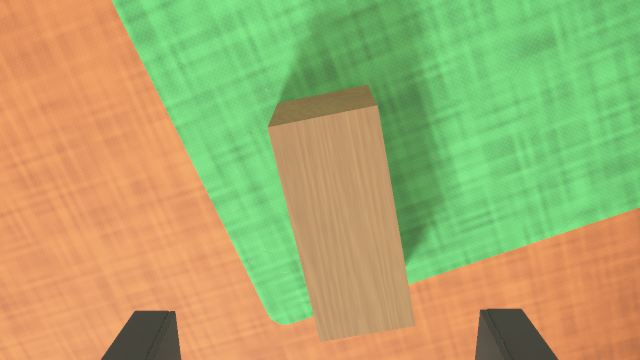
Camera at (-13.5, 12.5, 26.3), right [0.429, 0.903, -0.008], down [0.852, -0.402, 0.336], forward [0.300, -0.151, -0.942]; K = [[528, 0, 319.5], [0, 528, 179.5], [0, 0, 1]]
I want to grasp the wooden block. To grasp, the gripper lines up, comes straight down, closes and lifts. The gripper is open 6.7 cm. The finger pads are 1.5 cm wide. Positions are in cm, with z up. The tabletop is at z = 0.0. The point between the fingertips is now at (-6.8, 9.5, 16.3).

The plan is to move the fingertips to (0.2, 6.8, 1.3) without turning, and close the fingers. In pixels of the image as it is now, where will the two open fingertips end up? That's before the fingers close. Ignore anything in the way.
(274, 282) and (398, 282)

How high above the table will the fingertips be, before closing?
1.3 cm

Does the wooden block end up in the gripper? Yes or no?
No

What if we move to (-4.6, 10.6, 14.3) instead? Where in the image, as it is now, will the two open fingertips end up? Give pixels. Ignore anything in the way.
(274, 341) and (522, 339)

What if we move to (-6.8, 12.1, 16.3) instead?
(284, 295) and (593, 293)
